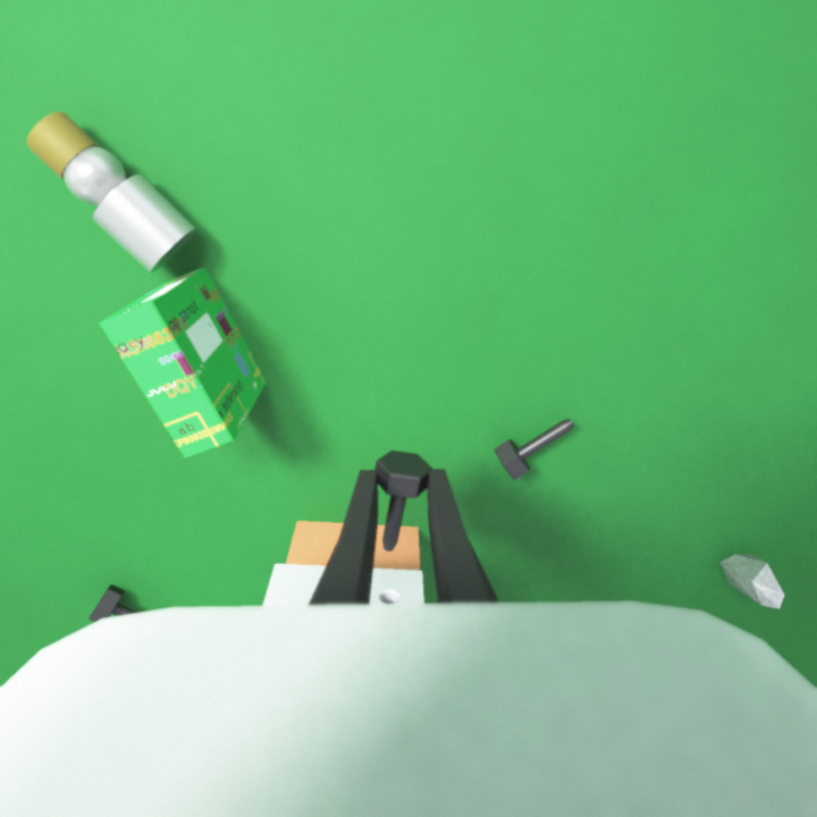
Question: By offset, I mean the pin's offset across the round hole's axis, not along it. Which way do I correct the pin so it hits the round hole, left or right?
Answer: right
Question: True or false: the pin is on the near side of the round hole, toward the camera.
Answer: False
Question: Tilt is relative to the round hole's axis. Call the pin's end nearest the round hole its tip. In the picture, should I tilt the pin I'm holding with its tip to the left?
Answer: No
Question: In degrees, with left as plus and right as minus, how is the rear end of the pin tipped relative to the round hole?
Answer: -6°
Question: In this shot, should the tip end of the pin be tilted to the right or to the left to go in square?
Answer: It should be tilted to the right.
